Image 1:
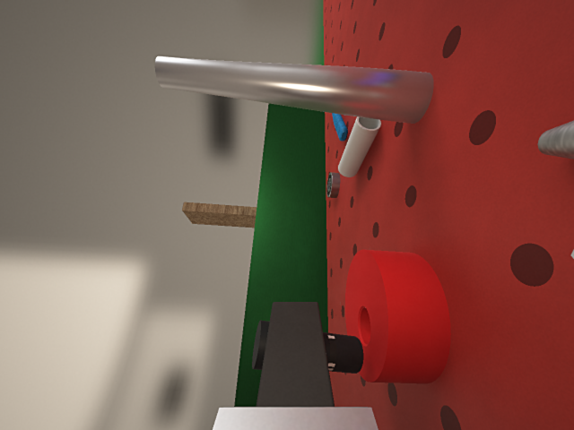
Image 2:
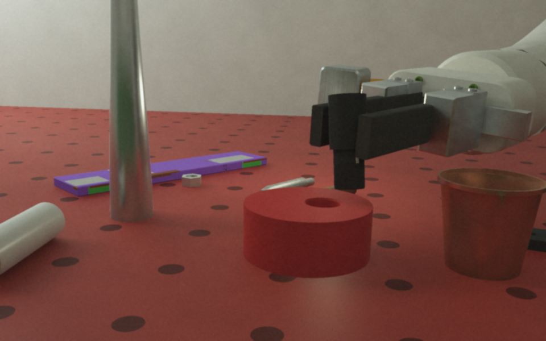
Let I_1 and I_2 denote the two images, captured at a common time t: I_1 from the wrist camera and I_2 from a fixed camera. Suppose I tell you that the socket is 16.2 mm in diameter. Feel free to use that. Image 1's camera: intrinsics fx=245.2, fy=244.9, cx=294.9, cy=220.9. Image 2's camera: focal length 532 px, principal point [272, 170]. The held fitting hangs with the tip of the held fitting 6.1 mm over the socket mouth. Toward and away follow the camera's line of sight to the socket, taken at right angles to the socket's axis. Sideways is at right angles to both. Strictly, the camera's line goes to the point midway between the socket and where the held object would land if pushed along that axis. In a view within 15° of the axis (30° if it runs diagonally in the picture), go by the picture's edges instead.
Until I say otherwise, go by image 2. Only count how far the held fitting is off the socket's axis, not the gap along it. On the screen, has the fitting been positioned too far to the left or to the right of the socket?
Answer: It has been positioned too far to the right.

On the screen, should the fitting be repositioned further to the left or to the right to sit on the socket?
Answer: It should be repositioned further to the left.
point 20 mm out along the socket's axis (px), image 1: [322, 323]
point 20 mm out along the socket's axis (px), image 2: [325, 160]
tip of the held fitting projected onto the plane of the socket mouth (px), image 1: [369, 354]
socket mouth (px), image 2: [323, 202]

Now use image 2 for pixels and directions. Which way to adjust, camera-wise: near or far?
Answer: Near.

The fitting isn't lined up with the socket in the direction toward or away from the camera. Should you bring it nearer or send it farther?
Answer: Nearer

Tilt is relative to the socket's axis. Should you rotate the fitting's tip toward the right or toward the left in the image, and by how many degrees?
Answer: Toward the left, 4°
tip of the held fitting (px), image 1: [355, 354]
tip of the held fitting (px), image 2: [349, 188]
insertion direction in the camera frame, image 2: [-0.02, 0.98, 0.21]
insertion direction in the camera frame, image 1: [1.00, 0.07, 0.06]
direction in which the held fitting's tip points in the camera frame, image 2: [0.03, 1.00, 0.04]
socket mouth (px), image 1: [363, 325]
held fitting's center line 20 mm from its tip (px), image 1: [312, 349]

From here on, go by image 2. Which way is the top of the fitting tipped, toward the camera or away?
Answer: away
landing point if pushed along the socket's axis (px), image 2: [348, 201]
